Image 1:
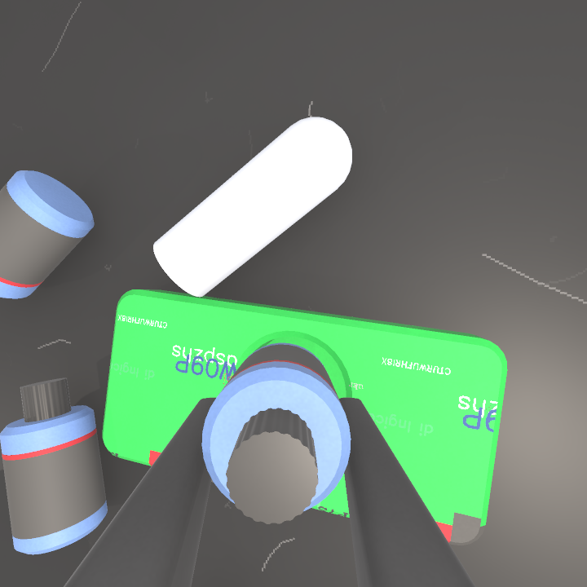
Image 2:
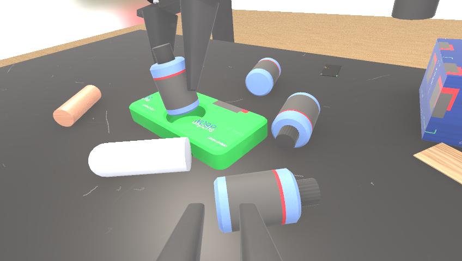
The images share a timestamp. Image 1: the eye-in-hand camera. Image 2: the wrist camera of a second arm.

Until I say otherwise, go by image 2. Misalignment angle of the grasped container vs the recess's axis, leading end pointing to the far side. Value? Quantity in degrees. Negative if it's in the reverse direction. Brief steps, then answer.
If it were straight, the grasped container would be seen about 63° from end-on
It's seen about 73° from end-on
Its back end leans 73 - 63 = 10° to the far side, so its leading end points to the near side
Answer: -10
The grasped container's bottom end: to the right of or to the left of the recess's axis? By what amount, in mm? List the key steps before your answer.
Leading end at (184, 109), recess at (185, 111)
Gap along the axis ≈ 3.8 mm
Pushed straight in, it lands at (185, 113)
Its miss has a component of 0.7 px left
Scale that way ≈ 1.18 px/mm
Offset = 0.7 / 1.18 = 0.6 mm
Answer: left, 0.6 mm
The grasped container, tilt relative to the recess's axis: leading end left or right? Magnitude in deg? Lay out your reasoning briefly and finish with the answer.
Leading end at (184, 109)
50 mm back along its center line: (162, 50)
If it were straight, that would be at (172, 50)
The difference has a component of 9.9 px left
At about 1.36 px/mm, that's 9.9 / 1.36 = 7.3 mm
Its back end leans asin(7.3 / 50) = 8° that way, so its leading end points right
Answer: right, 8°
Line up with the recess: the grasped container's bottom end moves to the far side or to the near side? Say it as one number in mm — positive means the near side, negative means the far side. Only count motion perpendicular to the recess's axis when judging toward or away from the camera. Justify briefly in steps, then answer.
Image 2: leading end at (184, 109), recess at (185, 111)
Image 1: leading end at (282, 389), recess at (289, 393)
Let g be the gap along the axis, d the offset away from image 2's camera, and s the offset to the right in image 2
s ≈ -0.6 mm
In image 2 it looks 2.3 mm out along the axis: 0.88 g + 0.47 d = 2.3
In image 1 it looks -2.1 mm across the axis (right is positive): 1.0 d + 0.02 s = -2.1
Solving: g = 3.7 mm, d = -2.1 mm
Answer: -2.1
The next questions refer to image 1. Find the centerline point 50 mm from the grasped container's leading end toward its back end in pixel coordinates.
(273, 467)
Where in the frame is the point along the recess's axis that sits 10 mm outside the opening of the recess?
(281, 402)
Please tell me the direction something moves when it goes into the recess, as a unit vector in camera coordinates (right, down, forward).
[0.22, 0.01, 0.97]
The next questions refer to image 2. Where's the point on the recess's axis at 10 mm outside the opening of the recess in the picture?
(183, 101)
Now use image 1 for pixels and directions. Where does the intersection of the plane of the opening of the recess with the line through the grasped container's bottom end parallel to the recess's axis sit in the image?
(285, 386)
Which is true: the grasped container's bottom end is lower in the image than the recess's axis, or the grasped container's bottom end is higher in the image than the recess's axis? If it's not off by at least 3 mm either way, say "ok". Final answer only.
ok
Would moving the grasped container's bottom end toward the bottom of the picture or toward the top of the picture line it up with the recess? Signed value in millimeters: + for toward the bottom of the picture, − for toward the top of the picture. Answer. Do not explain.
1.8
